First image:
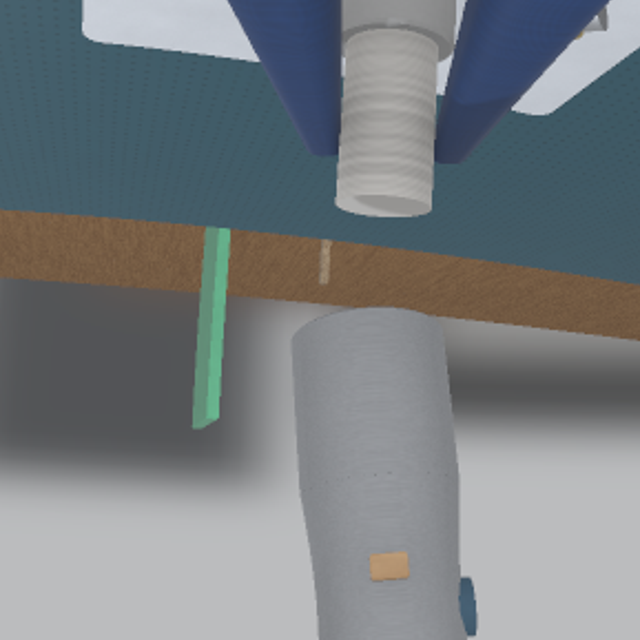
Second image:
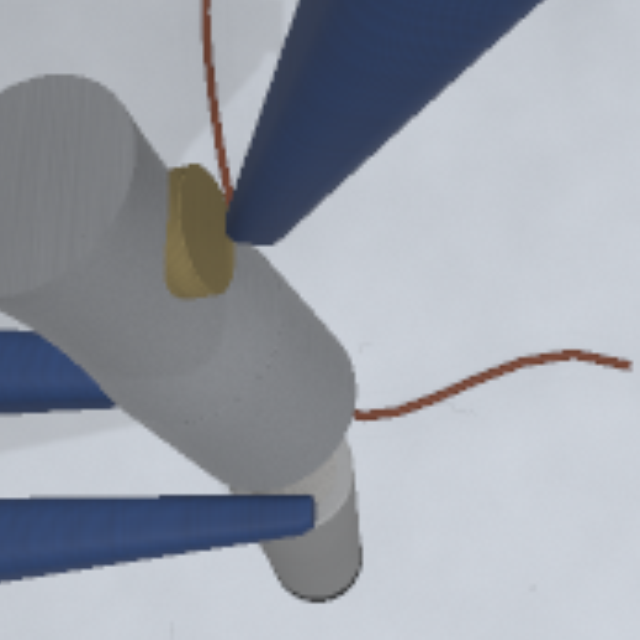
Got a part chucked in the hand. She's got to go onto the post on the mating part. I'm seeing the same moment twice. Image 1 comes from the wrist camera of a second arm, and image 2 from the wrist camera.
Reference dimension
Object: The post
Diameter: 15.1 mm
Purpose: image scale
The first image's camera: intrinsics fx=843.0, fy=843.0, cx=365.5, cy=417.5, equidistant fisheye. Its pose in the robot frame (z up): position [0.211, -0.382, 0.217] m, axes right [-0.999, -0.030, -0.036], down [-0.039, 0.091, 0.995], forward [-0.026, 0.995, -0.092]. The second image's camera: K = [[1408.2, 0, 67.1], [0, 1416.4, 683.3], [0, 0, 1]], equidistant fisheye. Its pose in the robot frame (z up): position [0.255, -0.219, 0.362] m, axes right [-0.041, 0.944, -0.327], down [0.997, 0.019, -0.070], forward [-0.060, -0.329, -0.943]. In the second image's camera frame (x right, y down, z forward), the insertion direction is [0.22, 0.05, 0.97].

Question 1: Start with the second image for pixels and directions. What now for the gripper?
Tilt the part's rear end 18° right and 8° down in the image, pivoting on its leading end. Shift the part 1.5 mm up in the image. Then slide it straight on.
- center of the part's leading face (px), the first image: (366, 337)
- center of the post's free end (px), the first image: (383, 206)
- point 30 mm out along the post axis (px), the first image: (372, 397)
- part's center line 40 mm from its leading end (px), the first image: (389, 597)
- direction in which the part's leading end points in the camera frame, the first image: [-0.08, -0.96, 0.28]
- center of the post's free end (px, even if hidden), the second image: (277, 428)
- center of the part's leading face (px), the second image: (268, 402)
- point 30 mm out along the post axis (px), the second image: (259, 371)
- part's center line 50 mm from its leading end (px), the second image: (70, 223)
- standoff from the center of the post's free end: 20.8 mm
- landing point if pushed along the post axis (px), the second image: (280, 438)
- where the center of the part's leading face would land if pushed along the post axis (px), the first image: (374, 206)
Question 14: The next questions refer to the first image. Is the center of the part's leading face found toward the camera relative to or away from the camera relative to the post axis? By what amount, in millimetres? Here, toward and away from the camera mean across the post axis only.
away, 0.4 mm
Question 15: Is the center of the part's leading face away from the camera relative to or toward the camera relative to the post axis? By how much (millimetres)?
away, 0.4 mm
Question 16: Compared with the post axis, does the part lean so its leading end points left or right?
left
